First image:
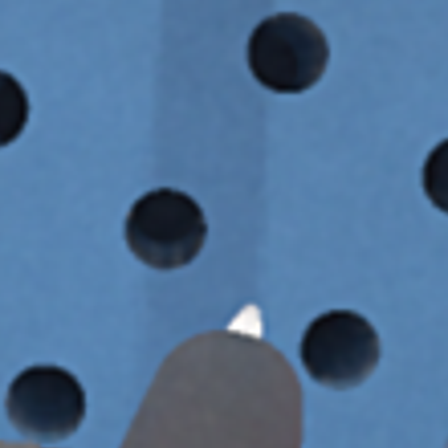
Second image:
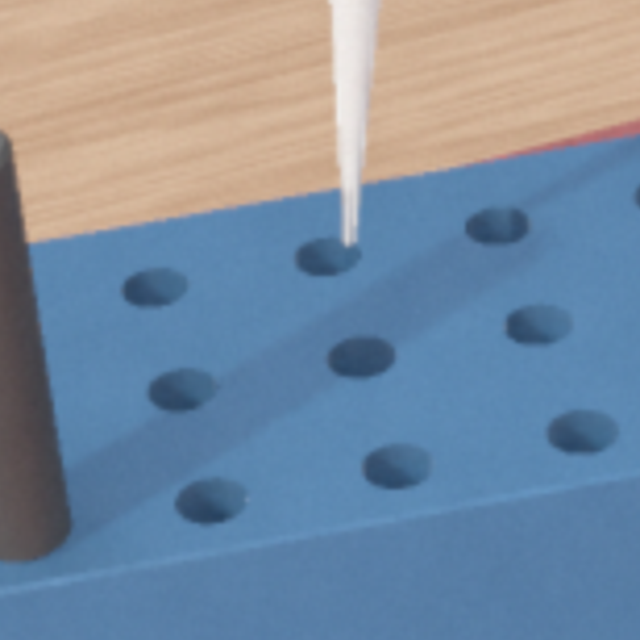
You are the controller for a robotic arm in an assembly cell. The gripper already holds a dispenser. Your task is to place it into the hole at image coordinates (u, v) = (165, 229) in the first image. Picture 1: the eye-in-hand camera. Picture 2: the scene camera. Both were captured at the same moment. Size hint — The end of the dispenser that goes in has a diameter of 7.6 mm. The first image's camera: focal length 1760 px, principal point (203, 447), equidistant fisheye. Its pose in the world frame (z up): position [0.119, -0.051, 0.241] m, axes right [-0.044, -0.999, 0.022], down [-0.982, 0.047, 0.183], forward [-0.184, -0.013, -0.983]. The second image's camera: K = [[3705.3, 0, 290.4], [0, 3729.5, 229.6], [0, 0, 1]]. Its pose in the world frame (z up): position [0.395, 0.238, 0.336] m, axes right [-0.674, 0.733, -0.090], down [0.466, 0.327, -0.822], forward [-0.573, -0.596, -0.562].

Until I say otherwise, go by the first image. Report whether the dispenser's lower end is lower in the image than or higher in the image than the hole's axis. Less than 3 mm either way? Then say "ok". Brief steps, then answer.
Tip at (251, 311), hole at (165, 229)
Gap along the axis ≈ 10.4 mm
Pushed straight in, it lands at (246, 302)
Its miss has a component of 73.0 px toward the bottom of the picture
Scale that way ≈ 8.55 px/mm
Offset = 73.0 / 8.55 = 8.5 mm
So: lower

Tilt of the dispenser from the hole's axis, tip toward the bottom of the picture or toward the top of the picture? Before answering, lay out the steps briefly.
Tip at (251, 311)
50 mm back along its center line: (225, 408)
If it were straight, that would be at (280, 375)
The difference has a component of 33.2 px toward the bottom of the picture
At about 11.91 px/mm, that's 33.2 / 11.91 = 2.8 mm
Its back end leans asin(2.8 / 50) = 3° that way, so its tip points toward the top of the picture
So: up

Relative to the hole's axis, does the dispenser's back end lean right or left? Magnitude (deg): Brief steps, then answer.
Tip at (251, 311)
50 mm back along its center line: (225, 408)
If it were straight, that would be at (280, 375)
The difference has a component of 54.3 px left
At about 12.03 px/mm, that's 54.3 / 12.03 = 4.5 mm
Its back end leans asin(4.5 / 50) = 5° that way, so its tip points right
So: 5° left
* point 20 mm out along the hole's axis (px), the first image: (165, 240)
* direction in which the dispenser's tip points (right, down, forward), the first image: [0.07, -0.24, 0.97]
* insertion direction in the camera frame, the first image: [-0.02, -0.18, 0.98]
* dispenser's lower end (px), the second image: (349, 241)
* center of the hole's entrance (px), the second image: (361, 357)
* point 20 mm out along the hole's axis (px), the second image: (349, 236)
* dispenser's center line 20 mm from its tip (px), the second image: (352, 120)
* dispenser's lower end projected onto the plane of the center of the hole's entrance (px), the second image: (355, 303)
